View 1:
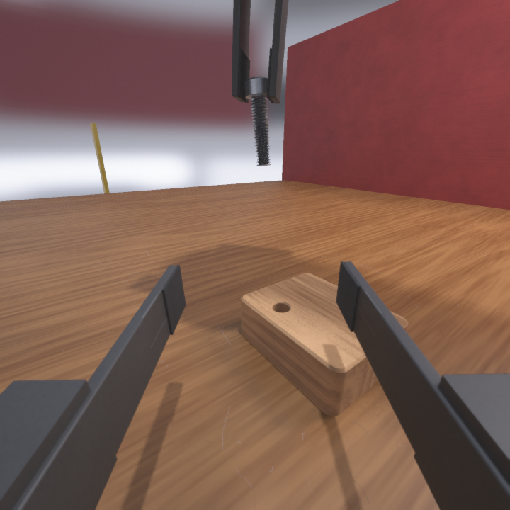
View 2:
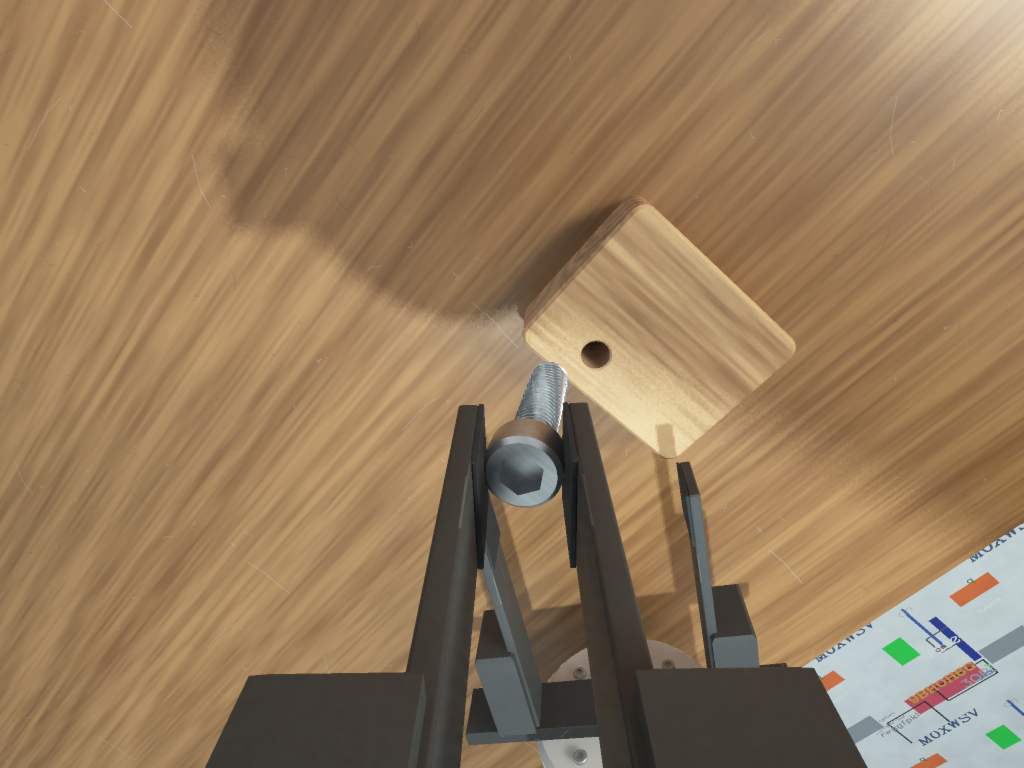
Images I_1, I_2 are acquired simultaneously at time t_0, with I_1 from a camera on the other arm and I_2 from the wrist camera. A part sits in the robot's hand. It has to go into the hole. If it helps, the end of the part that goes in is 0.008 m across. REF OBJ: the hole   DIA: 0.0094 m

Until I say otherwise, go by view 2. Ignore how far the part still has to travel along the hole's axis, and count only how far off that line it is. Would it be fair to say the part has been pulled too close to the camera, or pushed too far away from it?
pulled

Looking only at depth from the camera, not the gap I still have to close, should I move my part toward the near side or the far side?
Toward the far side.

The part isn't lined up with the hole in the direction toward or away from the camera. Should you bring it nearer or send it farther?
Farther

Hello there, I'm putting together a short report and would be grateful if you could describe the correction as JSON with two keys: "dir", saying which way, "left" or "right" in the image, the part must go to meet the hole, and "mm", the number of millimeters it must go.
{"dir": "right", "mm": 12}

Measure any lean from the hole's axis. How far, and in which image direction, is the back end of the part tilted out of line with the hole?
6.1° to the left

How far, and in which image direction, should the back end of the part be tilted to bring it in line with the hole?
6.1° to the right
